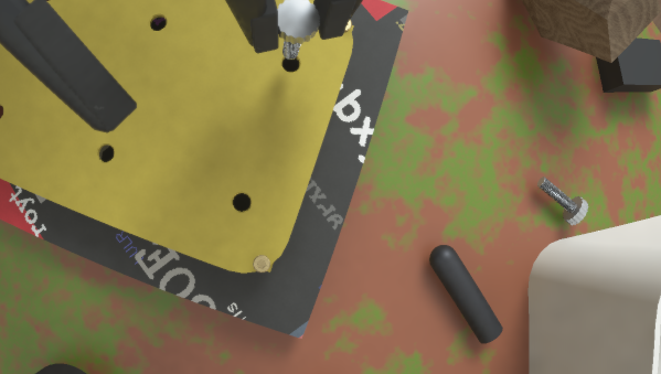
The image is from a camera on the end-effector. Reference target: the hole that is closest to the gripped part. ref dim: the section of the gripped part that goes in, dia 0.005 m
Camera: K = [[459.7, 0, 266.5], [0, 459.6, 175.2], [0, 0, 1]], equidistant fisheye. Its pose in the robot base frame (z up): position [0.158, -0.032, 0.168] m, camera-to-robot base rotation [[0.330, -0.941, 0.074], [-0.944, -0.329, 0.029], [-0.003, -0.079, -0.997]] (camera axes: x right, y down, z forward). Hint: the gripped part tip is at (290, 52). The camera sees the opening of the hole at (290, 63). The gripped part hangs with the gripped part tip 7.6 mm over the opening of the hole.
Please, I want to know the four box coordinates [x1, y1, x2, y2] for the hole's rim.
[281, 55, 299, 71]

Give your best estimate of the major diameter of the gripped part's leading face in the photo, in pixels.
16 px

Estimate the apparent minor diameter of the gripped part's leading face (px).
14 px

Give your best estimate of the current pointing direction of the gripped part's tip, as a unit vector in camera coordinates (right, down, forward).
[-0.03, 0.13, 0.99]

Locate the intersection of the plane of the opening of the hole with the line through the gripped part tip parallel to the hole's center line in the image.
(289, 60)

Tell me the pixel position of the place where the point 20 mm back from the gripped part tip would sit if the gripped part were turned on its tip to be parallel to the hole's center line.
(293, 27)

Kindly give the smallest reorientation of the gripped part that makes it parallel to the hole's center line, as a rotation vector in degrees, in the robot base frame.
[-1, -3, 0]

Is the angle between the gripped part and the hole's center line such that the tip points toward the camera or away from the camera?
Toward

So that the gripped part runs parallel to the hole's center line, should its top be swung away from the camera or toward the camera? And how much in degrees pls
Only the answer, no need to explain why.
Toward, 3 degrees

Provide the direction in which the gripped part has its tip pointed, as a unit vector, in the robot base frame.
[-0.06, 0.02, -1.00]

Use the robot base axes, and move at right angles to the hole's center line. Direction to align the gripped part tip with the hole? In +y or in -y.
-y

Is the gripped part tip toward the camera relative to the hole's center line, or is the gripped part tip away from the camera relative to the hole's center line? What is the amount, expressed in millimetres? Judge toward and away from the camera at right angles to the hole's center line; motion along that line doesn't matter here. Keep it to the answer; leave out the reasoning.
Away, 1 mm

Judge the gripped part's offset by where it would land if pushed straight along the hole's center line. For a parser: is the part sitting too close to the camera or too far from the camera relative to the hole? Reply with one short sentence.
It is too far from the camera.
